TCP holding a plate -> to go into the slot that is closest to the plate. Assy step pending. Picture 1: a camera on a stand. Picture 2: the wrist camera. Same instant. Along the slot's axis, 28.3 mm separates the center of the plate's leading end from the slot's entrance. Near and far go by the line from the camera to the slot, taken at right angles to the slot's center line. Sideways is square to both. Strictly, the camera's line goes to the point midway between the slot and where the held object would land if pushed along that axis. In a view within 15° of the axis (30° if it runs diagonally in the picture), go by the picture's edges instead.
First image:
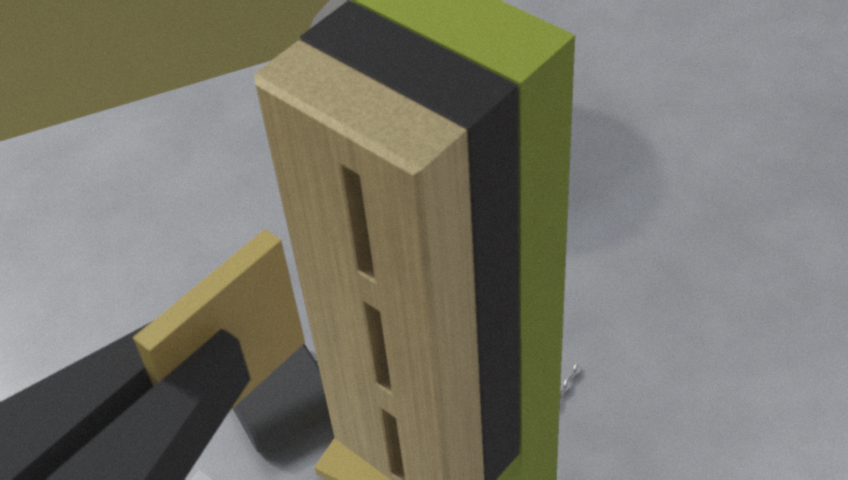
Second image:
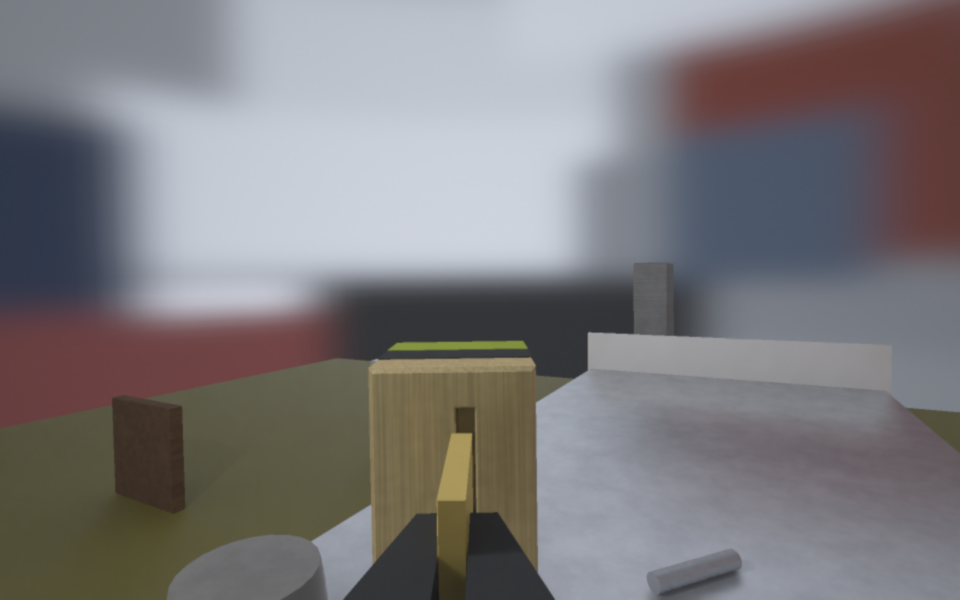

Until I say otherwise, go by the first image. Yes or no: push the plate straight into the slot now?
Yes. It's lined up and straight, so push it straight in.
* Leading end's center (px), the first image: [286, 287]
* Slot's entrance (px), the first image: [357, 225]
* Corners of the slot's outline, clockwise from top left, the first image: [339, 164], [358, 175], [374, 282], [357, 270]
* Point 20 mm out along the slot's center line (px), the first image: [307, 269]
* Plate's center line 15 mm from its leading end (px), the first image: [245, 322]
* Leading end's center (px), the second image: [462, 506]
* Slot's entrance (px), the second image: [466, 470]
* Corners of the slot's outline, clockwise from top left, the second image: [455, 408], [474, 408], [476, 532], [457, 532]
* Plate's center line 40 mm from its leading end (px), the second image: [454, 591]
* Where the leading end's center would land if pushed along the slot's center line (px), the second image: [466, 469]
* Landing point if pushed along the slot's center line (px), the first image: [357, 225]
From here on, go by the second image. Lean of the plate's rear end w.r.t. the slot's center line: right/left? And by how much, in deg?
0°
